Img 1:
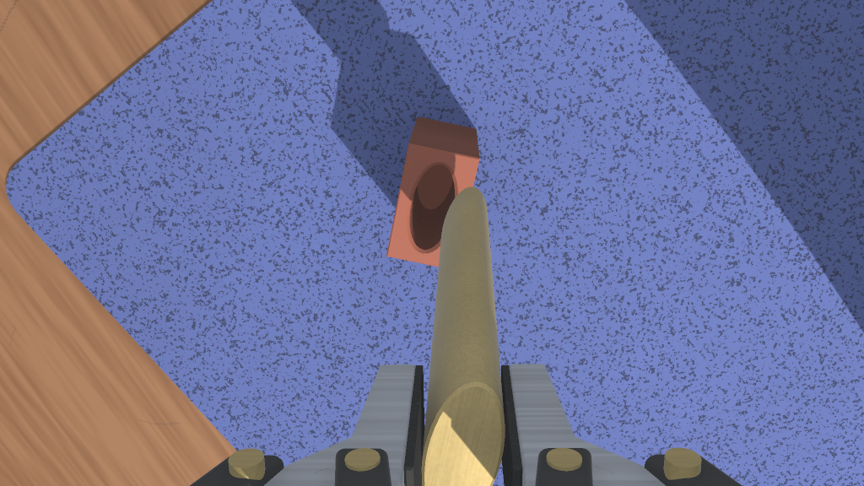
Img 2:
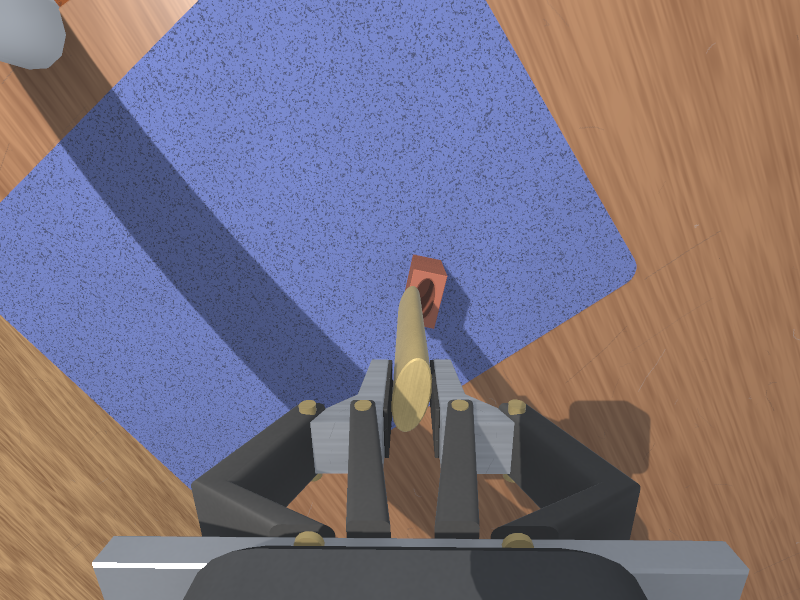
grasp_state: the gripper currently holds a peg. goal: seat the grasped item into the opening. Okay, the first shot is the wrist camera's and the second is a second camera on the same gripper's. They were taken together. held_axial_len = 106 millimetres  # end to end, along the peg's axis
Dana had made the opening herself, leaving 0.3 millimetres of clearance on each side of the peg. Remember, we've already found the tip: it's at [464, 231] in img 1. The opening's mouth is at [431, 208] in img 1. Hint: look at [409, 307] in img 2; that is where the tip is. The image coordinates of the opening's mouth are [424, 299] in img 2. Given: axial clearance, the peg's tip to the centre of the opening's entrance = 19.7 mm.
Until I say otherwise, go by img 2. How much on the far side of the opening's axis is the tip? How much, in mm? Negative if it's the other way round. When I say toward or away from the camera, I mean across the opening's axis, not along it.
-2.0
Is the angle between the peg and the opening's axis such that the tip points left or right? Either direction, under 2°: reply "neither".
neither
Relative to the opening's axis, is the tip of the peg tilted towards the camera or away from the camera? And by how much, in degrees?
away, 2°
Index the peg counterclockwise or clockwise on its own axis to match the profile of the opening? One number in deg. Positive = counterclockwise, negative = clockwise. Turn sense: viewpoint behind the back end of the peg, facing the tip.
-1
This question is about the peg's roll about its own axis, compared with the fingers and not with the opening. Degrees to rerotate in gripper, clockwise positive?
-12°
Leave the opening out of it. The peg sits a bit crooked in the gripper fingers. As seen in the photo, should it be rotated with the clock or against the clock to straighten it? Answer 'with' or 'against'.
against
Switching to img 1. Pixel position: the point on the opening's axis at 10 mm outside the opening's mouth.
[430, 217]
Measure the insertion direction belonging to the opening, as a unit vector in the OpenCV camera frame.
[0.02, -0.30, 0.95]
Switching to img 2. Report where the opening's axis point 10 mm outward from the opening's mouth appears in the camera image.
[424, 304]
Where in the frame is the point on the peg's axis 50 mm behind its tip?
[409, 336]
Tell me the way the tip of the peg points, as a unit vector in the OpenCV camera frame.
[0.02, -0.25, 0.97]
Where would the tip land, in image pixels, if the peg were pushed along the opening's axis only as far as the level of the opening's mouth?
[409, 297]
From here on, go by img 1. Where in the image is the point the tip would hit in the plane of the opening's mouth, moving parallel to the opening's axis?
[463, 212]
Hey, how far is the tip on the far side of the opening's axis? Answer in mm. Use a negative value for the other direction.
0.8
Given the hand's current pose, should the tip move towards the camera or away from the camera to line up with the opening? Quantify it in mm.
towards, 0.8 mm
